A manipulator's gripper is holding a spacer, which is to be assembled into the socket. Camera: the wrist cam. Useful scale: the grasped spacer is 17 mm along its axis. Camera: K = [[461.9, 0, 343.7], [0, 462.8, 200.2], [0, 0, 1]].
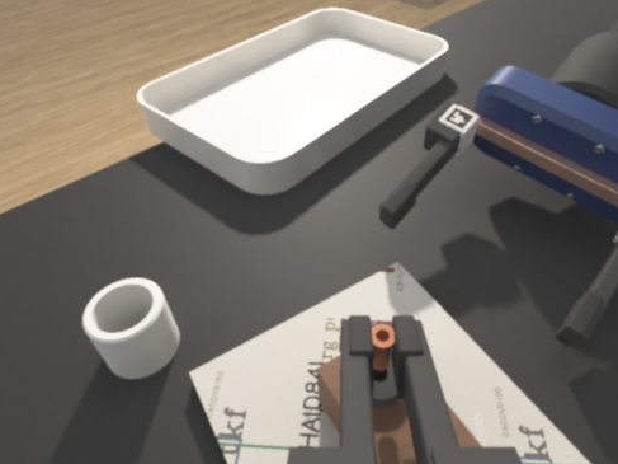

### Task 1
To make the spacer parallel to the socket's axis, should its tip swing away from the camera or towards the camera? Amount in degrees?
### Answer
0.0 deg

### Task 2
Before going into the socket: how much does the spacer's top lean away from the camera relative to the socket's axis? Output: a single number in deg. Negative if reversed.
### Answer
0.0

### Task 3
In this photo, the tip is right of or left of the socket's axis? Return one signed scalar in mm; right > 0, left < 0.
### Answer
0

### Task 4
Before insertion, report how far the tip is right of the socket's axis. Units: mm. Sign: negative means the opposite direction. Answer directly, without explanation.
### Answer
0

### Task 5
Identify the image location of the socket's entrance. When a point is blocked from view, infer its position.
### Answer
(378, 372)

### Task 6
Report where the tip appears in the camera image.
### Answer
(379, 362)

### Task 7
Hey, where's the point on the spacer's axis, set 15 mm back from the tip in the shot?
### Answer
(382, 339)

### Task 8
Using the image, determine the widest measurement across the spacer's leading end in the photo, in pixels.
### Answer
18 px

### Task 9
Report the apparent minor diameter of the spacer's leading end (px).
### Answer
17 px

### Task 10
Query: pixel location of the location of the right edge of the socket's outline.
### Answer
(388, 374)

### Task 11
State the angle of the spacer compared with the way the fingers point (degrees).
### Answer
63.7 deg

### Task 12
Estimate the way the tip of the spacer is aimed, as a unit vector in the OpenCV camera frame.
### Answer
[0.00, 0.74, 0.67]

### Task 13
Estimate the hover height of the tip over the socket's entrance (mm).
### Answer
8 mm

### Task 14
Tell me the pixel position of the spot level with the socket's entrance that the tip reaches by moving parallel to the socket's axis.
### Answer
(378, 372)

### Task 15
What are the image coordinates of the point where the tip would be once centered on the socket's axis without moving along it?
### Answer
(379, 362)

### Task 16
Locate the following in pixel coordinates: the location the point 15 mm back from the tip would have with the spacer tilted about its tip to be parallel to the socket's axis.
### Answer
(382, 339)
